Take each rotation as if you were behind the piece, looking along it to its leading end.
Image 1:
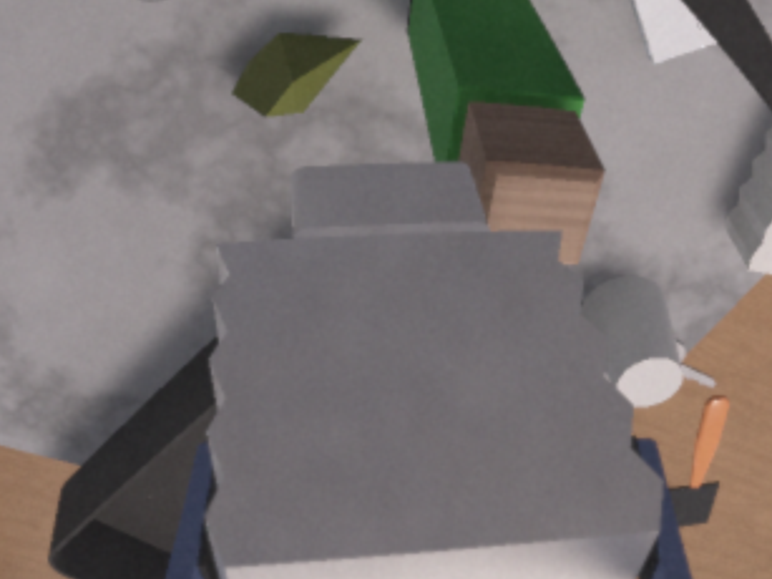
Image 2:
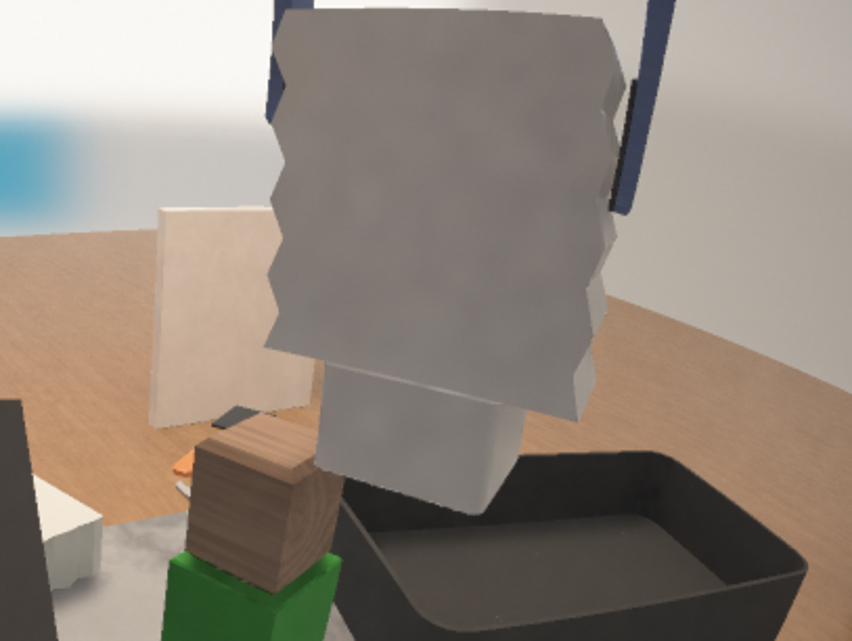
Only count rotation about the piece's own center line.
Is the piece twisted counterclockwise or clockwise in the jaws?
Clockwise
